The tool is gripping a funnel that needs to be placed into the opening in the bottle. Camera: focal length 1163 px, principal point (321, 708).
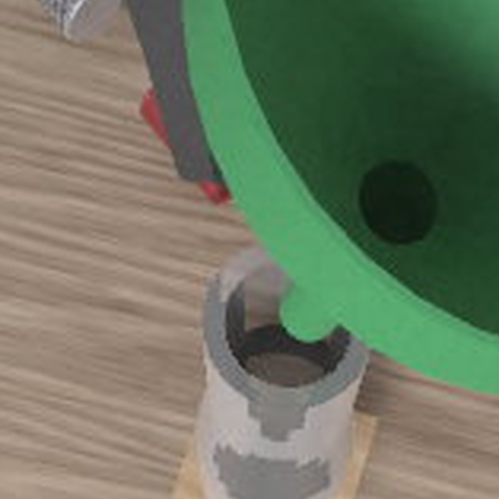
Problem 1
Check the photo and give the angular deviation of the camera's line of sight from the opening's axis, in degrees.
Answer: 20°
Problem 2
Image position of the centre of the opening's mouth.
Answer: (288, 324)
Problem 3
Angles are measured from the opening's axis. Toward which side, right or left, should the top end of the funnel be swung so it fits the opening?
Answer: left
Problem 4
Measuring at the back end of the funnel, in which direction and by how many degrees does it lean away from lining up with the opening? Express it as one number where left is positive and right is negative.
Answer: -11°
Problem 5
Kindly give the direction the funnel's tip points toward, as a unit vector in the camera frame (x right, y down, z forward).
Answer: [-0.24, -0.05, 0.97]
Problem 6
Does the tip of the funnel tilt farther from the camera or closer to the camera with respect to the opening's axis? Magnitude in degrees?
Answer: farther, 3°
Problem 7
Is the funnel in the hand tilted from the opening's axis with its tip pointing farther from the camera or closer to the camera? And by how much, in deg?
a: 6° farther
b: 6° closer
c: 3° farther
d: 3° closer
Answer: c
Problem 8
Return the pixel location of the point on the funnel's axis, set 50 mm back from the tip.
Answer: (435, 157)
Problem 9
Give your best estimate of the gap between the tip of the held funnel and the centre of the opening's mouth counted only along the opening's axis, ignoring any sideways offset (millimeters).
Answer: 2 mm
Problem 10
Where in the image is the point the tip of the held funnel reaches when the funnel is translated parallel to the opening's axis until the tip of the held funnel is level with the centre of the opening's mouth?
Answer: (307, 316)
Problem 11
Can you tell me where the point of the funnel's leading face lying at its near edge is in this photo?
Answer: (303, 340)
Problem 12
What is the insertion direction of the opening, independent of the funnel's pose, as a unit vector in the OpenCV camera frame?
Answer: [-0.07, 0.03, 1.00]
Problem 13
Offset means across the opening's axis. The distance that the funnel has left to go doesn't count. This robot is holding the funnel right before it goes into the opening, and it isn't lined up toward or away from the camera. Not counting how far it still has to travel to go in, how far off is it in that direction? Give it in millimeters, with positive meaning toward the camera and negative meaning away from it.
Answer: -1 mm
